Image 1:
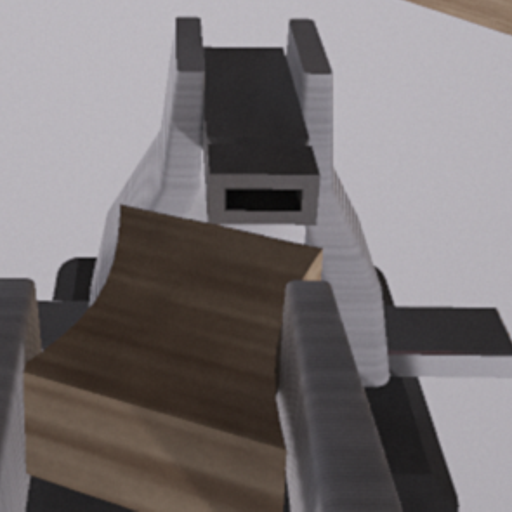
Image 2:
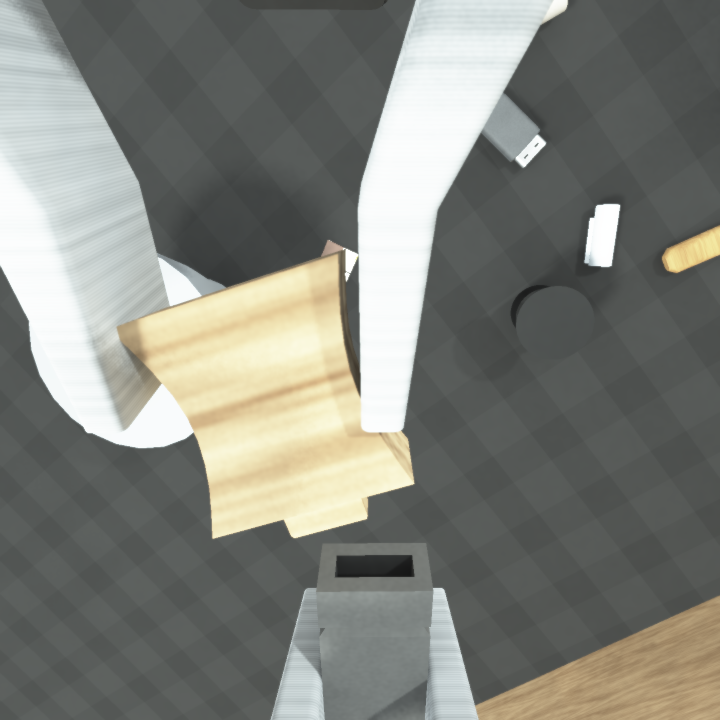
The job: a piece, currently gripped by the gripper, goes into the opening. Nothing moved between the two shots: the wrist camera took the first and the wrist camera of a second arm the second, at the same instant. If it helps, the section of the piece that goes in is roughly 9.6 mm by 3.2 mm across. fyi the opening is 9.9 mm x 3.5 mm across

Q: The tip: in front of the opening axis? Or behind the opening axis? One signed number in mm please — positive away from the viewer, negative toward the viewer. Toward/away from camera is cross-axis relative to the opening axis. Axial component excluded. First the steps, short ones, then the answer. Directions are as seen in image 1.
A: Image 1: tip at [226, 237], opening at [263, 200]
Image 2: tip at [331, 520], opening at [374, 565]
Let g be the gap along the axis, d the offset away from image 1's camera, and s the offset to the right in image 1
s ≈ -5.1 mm
In image 1 it looks 3.5 mm out along the axis: 0.64 g + 0.77 d + 0.03 s = 3.5
In image 2 it looks 5.0 mm out along the axis: 0.68 g - 0.72 d + 0.12 s = 5.0
Solving: g = 7.1 mm, d = -1.1 mm
Final answer: -1.1
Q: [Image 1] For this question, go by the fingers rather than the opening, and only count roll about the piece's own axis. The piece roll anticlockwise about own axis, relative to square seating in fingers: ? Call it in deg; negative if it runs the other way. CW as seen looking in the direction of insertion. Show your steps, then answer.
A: Across its tip, its midline runs from [189, 229] to [264, 246]
Square in the fingers, that would run from [189, 230] to [264, 245]
So it's rolled about 1° clockwise
Final answer: -1
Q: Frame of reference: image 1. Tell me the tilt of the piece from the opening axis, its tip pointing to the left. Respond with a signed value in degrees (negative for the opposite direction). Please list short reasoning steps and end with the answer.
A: Tip at [226, 237]
30 mm back along its center line: [142, 460]
If it were straight, that would be at [252, 505]
The difference has a component of 103.3 px to the left
At about 12.16 px/mm, that's 103.3 / 12.16 = 8.5 mm
Its back end leans asin(8.5 / 30) = 16° that way, so its tip points to the right
Final answer: -16
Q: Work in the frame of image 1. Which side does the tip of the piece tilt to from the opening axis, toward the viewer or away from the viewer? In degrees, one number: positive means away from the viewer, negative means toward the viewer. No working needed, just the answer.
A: 8
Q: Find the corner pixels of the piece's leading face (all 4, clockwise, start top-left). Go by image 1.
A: [189, 218], [265, 234], [263, 257], [189, 240]
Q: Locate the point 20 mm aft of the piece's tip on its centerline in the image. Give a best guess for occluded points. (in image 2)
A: [272, 372]
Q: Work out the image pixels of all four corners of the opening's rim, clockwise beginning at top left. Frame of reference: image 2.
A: [336, 555], [412, 554], [414, 576], [334, 577]
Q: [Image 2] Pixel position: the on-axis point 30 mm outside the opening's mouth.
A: [374, 345]
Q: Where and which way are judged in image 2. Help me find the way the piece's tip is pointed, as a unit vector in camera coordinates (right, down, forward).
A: [0.30, 0.91, 0.27]
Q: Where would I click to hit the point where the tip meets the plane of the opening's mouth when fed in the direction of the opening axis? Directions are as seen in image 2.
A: [333, 564]
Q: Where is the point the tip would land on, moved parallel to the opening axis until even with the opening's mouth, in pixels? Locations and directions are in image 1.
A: [222, 197]
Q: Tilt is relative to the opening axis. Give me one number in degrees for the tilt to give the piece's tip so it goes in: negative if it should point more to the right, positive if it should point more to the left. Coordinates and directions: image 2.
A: +17°
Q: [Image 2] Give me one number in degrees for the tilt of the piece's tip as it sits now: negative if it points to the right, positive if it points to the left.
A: -17°
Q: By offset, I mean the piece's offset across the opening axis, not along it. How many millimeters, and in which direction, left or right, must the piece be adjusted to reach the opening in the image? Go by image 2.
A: 5.2 mm, right
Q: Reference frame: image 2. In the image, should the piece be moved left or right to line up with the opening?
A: Right
